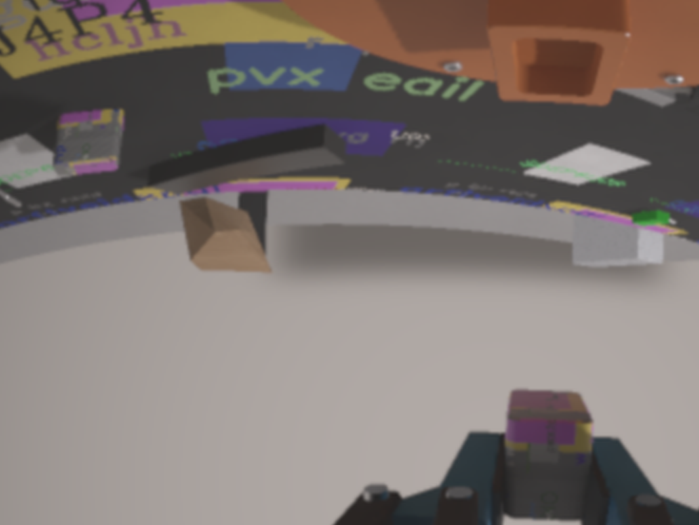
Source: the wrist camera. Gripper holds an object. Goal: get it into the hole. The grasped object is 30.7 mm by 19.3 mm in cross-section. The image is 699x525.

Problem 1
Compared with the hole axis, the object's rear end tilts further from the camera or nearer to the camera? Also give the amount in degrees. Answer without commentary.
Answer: 4° further
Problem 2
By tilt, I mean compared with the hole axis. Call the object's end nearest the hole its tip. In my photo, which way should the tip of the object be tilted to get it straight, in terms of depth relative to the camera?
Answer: Away from the camera
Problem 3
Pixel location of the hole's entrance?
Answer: (556, 70)
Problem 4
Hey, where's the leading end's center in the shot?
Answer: (547, 403)
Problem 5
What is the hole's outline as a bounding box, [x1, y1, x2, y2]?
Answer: [511, 38, 605, 97]
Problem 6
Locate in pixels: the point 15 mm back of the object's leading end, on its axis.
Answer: (544, 461)
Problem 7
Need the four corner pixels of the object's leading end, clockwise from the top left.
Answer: (511, 388), (579, 391), (593, 421), (508, 417)
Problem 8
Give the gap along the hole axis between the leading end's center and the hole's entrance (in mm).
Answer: 85.7
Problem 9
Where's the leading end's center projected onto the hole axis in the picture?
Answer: (545, 402)
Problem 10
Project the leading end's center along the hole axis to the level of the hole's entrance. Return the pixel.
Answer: (559, 68)
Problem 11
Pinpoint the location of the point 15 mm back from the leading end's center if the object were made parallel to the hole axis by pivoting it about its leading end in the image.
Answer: (544, 462)
